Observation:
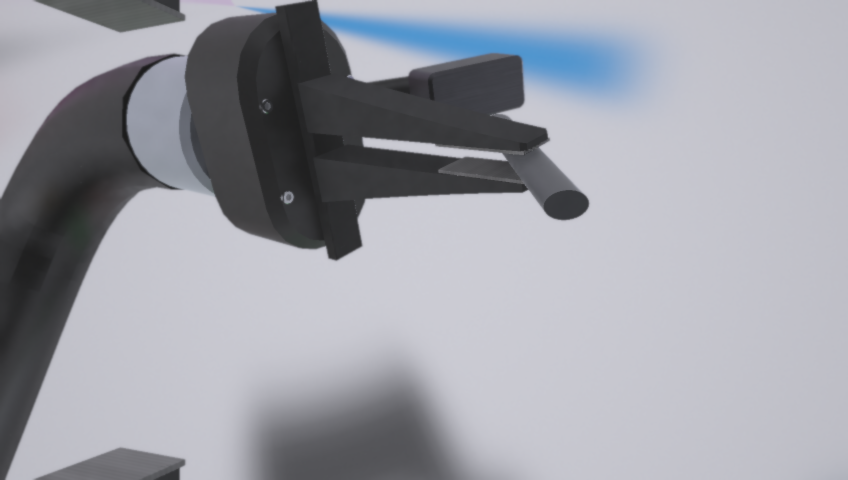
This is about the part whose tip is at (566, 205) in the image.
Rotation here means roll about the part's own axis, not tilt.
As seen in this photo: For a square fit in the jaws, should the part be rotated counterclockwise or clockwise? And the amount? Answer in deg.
Counterclockwise, 6°
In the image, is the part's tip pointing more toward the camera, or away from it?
Toward
